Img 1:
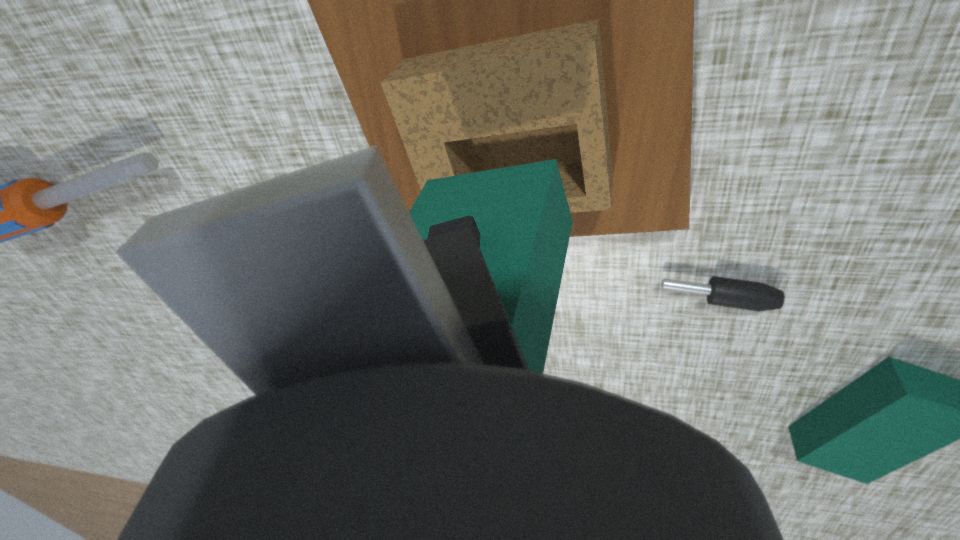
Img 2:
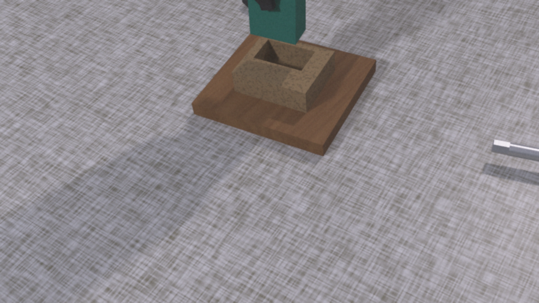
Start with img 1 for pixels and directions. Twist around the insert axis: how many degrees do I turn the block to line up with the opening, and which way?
4.2°, clockwise

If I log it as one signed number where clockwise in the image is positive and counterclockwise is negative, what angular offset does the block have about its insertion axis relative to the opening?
-4.2°

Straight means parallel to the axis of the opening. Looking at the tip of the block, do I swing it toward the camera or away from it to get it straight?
Away

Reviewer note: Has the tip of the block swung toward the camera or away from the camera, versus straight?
The tip has swung 3.1° toward the camera.

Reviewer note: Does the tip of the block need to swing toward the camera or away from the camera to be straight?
The tip needs to swing 3.1° away from the camera.

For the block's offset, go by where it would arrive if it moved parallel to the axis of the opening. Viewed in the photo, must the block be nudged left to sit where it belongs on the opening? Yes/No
No

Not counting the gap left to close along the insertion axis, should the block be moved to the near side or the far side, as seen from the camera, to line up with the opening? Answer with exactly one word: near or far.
far

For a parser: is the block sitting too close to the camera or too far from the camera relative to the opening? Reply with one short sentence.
It is too close to the camera.
